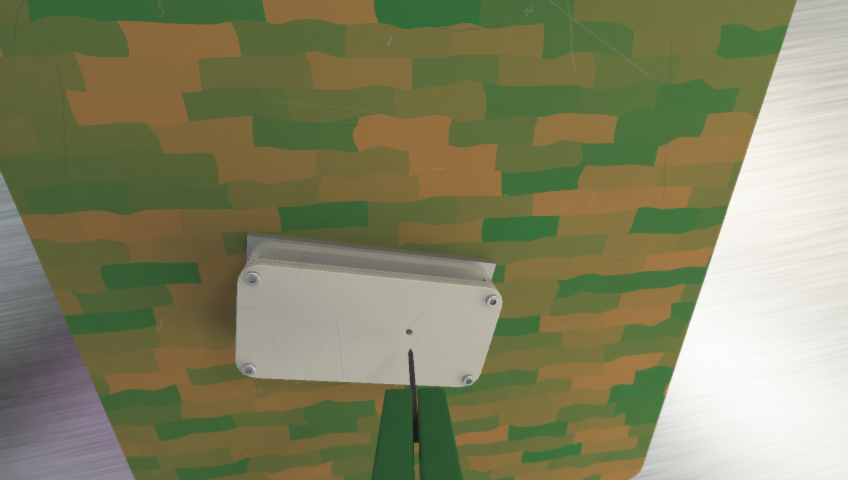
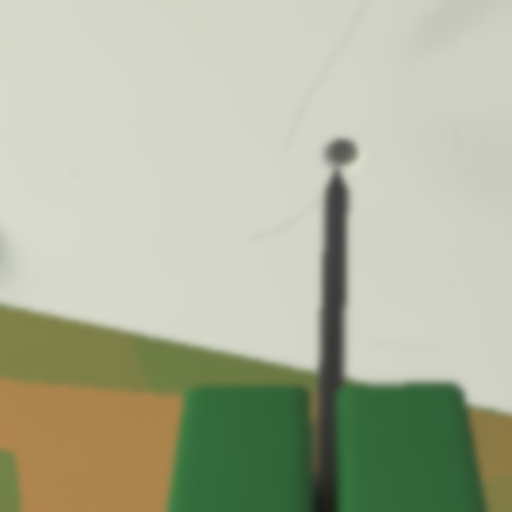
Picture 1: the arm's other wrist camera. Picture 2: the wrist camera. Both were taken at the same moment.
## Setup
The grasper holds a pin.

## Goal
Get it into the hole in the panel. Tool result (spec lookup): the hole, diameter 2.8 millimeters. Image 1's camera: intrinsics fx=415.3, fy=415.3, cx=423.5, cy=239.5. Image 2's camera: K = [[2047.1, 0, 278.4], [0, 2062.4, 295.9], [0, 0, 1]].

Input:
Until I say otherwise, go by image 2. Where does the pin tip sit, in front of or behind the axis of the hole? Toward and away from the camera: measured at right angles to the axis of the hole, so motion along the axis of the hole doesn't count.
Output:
In front
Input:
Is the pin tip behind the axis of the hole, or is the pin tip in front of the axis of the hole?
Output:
In front
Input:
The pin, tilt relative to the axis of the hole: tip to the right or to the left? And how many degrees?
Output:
5° left
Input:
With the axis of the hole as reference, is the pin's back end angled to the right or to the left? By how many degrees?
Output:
5° right
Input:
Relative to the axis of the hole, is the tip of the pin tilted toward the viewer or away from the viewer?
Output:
Toward
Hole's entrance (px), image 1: (408, 332)
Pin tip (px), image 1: (410, 348)
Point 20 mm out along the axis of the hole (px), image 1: (414, 365)
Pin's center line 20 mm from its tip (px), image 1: (412, 382)
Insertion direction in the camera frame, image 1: [-0.15, -0.42, 0.90]
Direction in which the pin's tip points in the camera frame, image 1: [-0.07, -0.37, 0.93]
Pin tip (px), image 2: (337, 168)
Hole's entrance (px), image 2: (343, 155)
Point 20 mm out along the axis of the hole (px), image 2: (320, 297)
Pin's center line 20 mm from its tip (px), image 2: (332, 331)
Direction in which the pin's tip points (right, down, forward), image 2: [0.04, -0.66, 0.75]
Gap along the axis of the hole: 0.0065 m
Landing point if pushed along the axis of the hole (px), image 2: (344, 125)
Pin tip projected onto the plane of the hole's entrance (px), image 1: (408, 338)
